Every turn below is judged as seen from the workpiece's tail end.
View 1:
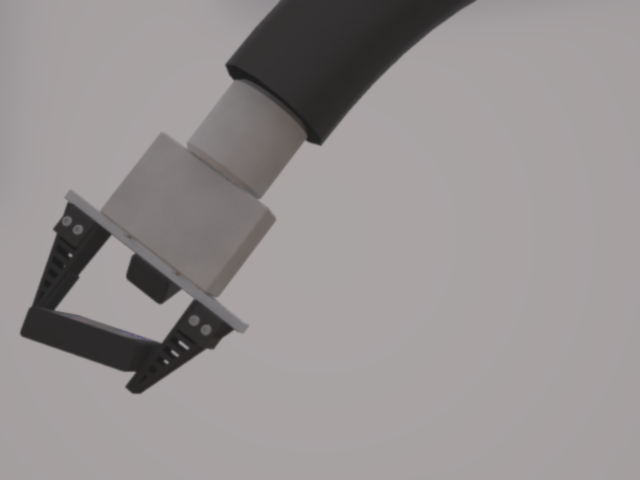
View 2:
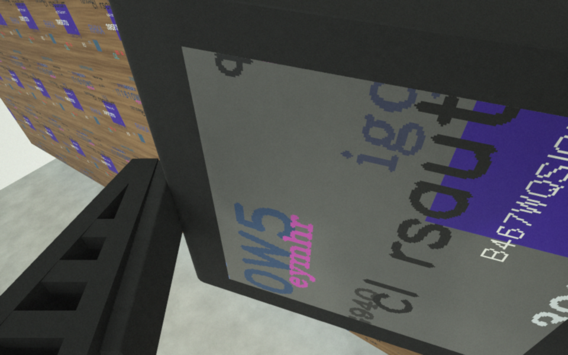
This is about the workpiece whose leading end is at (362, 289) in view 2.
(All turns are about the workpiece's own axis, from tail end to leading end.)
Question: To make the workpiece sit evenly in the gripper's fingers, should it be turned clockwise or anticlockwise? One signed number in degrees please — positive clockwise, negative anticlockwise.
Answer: -19
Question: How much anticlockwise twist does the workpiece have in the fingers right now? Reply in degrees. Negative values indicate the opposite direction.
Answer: -19
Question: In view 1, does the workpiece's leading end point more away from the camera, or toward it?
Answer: toward
